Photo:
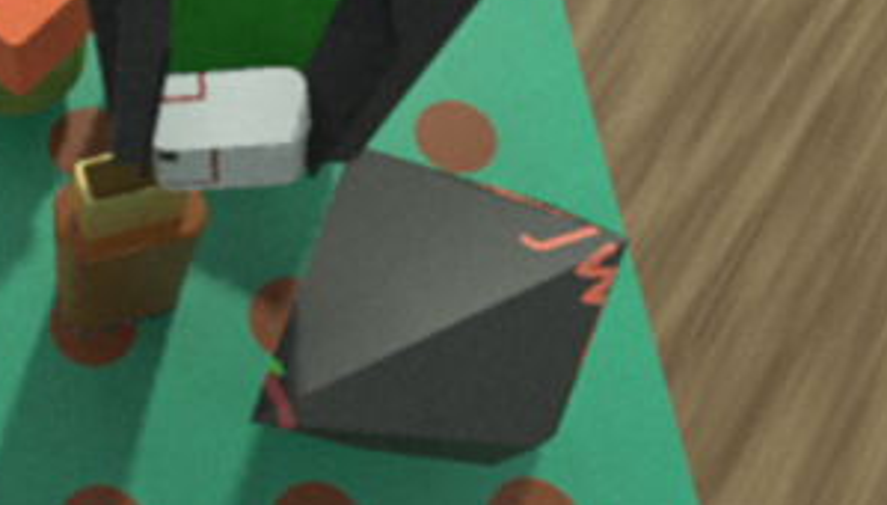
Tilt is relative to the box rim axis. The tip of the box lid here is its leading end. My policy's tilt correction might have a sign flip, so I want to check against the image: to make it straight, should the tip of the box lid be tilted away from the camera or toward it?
The tip should be tilted toward the camera.

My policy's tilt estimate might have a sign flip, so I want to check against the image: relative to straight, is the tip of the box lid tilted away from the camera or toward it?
The tip is tilted away from the camera.

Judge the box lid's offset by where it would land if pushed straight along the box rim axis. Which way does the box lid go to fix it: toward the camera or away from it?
Toward the camera, 5.4 mm.

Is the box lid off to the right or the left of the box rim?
It's off to the right.

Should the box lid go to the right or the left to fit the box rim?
It should go to the left.

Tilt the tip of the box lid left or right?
Left

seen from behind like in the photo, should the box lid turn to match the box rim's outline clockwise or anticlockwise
anticlockwise

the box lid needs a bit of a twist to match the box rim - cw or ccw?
ccw

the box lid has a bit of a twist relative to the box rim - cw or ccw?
cw
